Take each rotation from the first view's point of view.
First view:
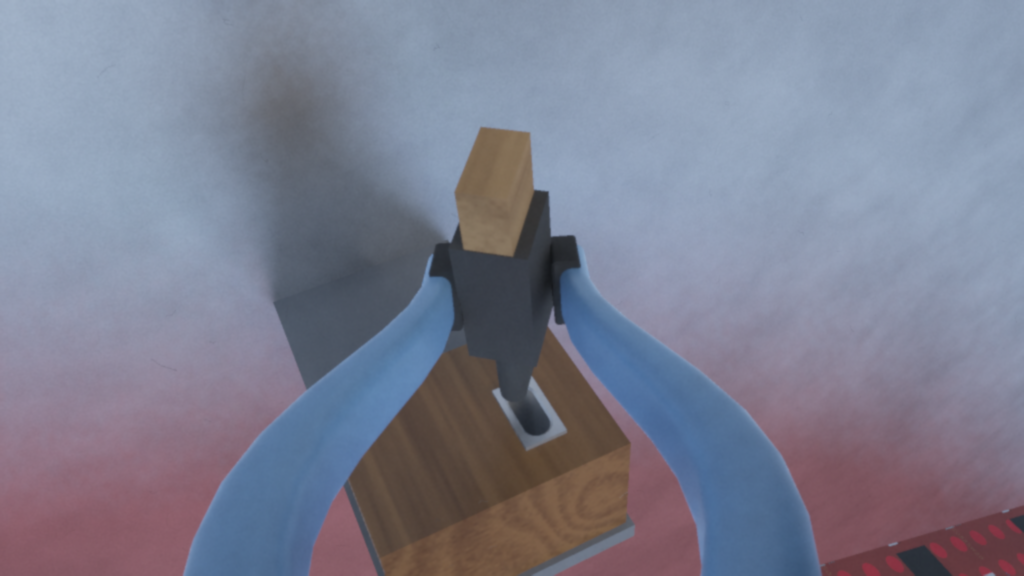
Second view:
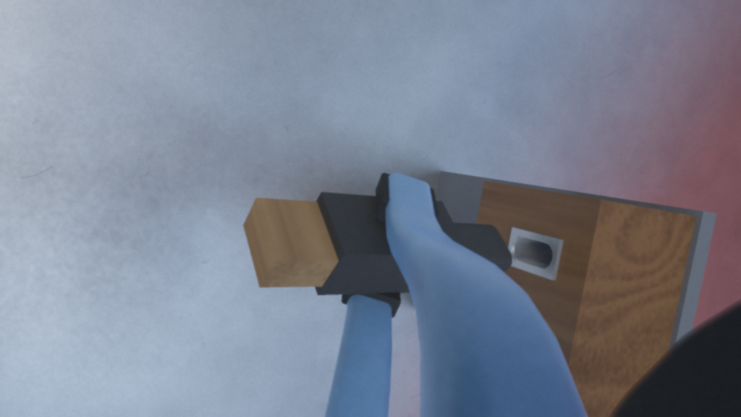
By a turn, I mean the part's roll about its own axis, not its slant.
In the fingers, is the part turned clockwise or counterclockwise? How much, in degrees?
clockwise, 16°
